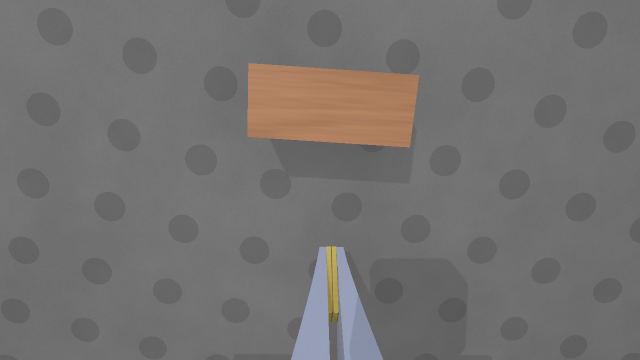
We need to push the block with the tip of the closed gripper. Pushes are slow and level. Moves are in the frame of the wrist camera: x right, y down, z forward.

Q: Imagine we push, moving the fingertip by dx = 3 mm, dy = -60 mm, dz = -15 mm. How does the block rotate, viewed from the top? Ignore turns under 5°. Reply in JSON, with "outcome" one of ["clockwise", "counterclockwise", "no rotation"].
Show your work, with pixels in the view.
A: The push goes from (330, 251) to (341, 102).
In the view, it goes mostly up.
The center of mass is at (329, 105).
The push's line passes right of the center of mass.
Pushing up, right of the center of mass, turns it counterclockwise.
Answer: {"outcome": "counterclockwise"}
